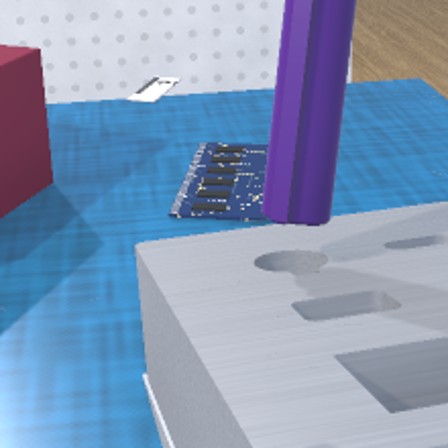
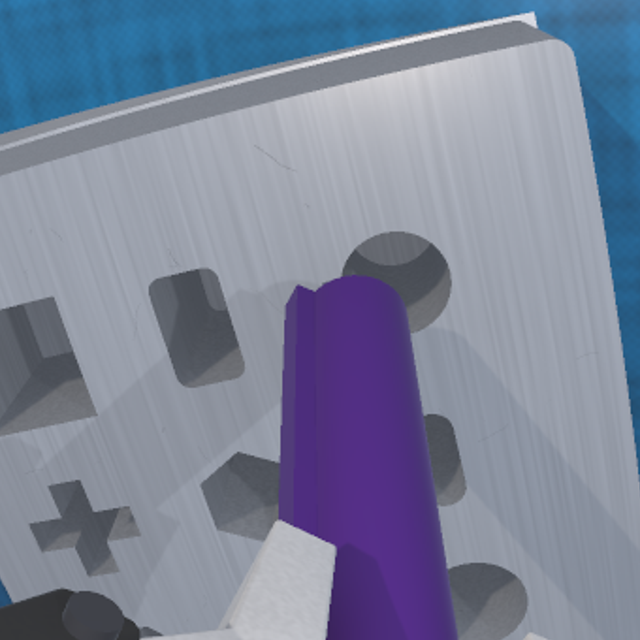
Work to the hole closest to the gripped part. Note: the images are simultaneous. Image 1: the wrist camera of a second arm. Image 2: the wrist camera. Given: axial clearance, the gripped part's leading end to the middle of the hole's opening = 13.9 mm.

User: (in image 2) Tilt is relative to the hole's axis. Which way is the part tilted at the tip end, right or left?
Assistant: Left
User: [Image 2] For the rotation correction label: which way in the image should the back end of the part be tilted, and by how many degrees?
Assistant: Left, 3°
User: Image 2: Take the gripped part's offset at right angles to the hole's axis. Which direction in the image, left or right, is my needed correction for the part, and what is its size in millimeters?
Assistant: Right, 7.7 mm
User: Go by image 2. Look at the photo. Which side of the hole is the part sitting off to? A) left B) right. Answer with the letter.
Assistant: A
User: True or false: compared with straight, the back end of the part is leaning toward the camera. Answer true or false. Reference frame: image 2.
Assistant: false
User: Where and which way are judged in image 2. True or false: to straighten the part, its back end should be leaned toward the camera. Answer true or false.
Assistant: true
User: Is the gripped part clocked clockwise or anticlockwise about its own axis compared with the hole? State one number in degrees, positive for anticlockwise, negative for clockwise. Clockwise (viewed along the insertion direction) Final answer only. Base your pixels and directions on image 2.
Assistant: -41
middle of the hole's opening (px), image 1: (291, 260)
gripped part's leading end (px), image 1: (295, 218)
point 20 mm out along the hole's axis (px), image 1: (286, 190)
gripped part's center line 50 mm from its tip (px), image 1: (316, 33)
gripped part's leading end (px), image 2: (354, 318)
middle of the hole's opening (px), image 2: (396, 284)
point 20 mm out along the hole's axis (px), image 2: (399, 324)
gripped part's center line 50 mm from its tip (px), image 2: (369, 518)
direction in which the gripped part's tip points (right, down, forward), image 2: [-0.07, -0.54, 0.84]
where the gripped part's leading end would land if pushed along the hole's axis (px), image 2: (355, 291)
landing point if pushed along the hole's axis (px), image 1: (298, 268)
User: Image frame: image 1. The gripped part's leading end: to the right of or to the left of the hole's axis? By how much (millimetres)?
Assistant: right, 1.9 mm
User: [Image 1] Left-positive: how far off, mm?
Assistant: -1.9 mm
